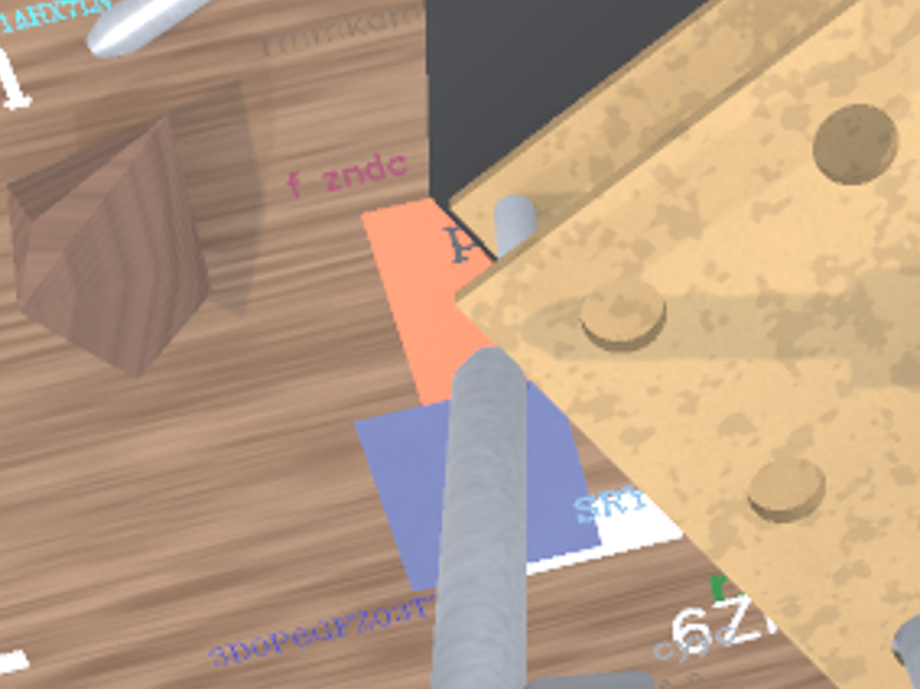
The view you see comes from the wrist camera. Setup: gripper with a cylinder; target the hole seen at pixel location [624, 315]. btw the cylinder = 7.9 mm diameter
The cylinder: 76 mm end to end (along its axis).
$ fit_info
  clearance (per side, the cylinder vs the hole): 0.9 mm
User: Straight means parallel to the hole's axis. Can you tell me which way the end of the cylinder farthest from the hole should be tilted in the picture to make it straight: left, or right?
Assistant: Right

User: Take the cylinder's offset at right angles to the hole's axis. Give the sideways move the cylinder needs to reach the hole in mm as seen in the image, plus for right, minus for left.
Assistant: +15 mm

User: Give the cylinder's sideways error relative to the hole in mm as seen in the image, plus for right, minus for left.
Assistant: -15 mm

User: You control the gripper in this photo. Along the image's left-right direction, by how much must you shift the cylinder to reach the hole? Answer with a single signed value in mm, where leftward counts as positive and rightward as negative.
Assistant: -15 mm
